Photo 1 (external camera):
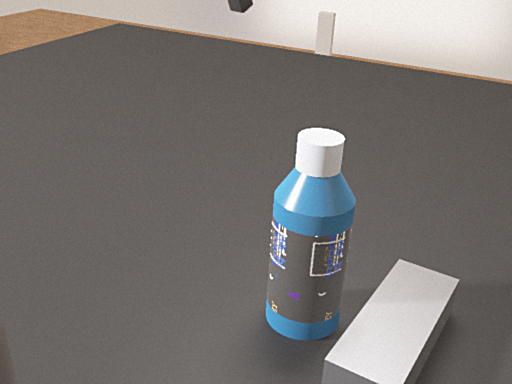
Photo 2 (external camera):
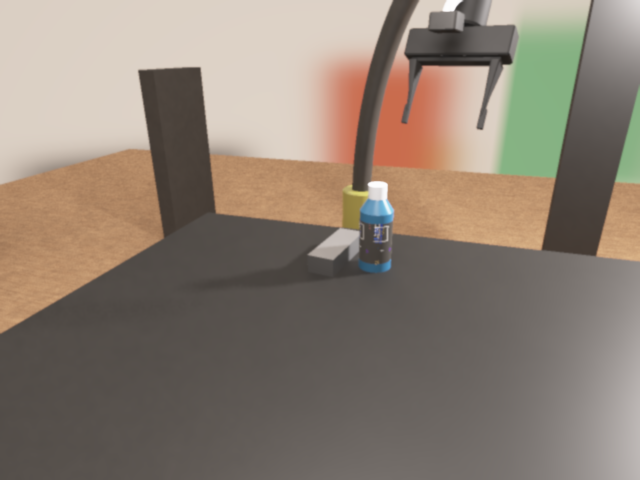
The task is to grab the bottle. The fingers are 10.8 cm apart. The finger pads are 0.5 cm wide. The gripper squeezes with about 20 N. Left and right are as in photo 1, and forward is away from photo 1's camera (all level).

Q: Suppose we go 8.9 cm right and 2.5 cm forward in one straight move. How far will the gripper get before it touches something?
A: All the way
